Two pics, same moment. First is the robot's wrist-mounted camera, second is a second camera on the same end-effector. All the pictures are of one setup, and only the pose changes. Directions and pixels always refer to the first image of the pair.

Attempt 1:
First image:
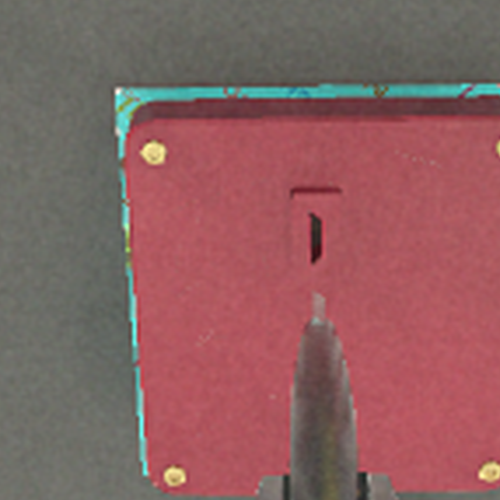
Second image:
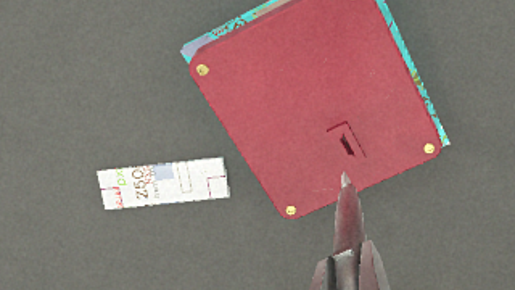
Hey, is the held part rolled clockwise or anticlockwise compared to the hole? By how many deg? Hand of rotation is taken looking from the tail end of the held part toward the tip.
0 degrees
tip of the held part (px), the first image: (319, 315)
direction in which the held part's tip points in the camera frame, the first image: [-0.01, -0.49, 0.87]

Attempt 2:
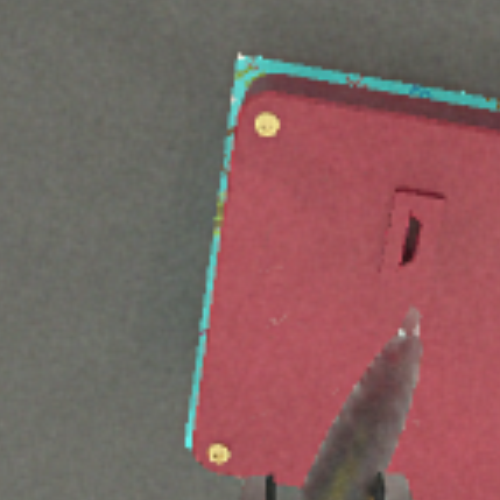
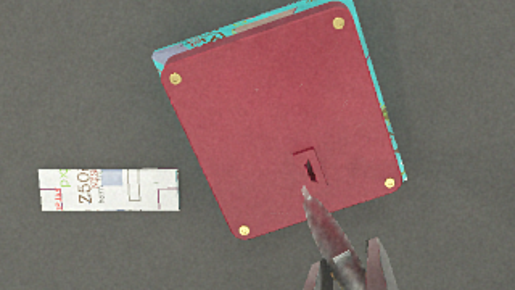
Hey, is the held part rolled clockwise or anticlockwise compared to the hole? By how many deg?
anticlockwise, 4 degrees
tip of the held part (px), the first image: (413, 332)
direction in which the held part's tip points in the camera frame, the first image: [0.26, -0.43, 0.87]

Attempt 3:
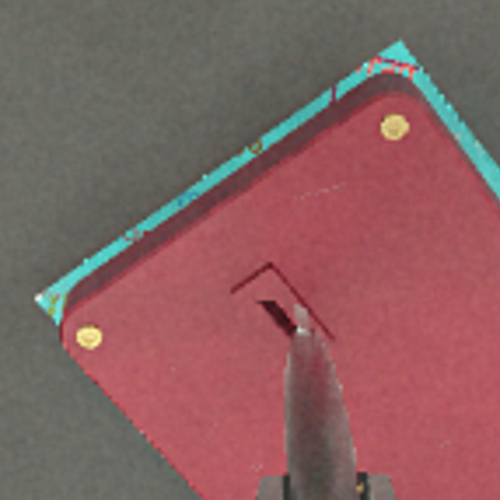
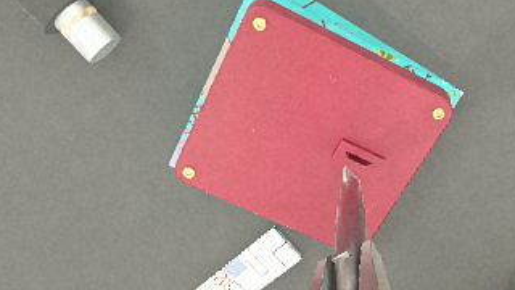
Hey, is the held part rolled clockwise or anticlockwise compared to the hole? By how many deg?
clockwise, 28 degrees
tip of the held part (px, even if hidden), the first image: (304, 328)
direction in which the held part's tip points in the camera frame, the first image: [-0.06, -0.44, 0.90]

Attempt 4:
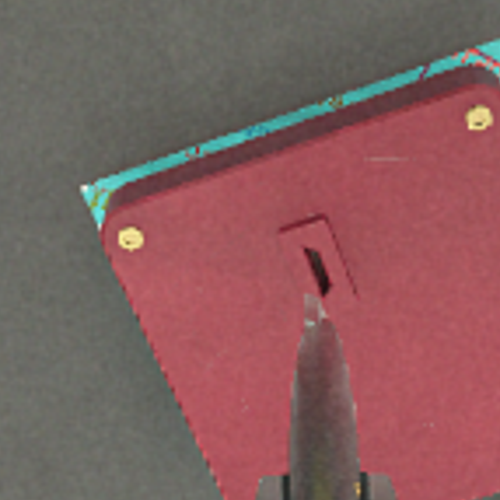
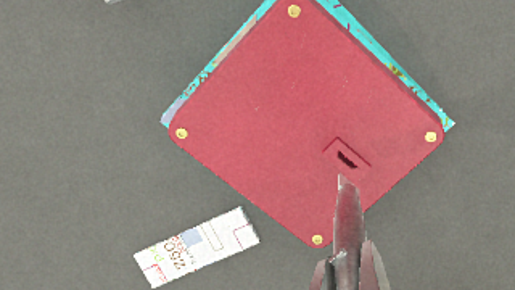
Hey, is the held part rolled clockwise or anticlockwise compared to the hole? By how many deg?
0 degrees
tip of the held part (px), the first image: (320, 315)
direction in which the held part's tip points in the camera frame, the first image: [-0.01, -0.48, 0.87]

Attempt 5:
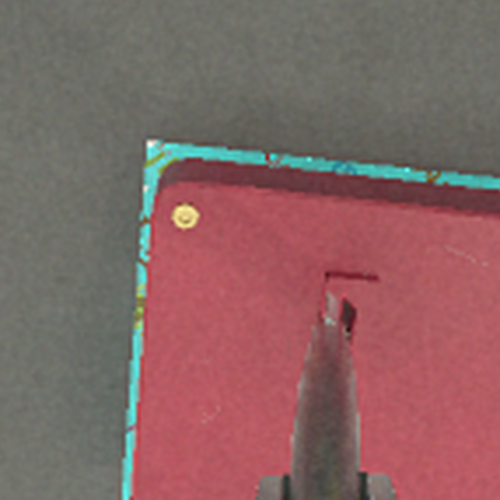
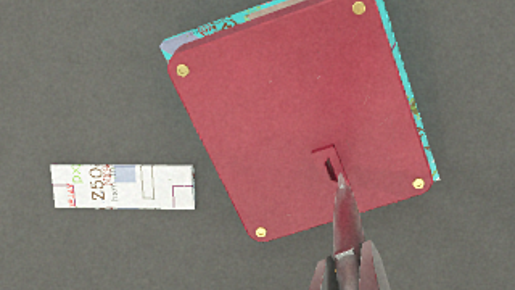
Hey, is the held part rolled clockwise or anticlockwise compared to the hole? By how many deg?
anticlockwise, 2 degrees
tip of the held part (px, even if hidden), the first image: (329, 316)
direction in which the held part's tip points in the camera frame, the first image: [0.02, -0.48, 0.87]
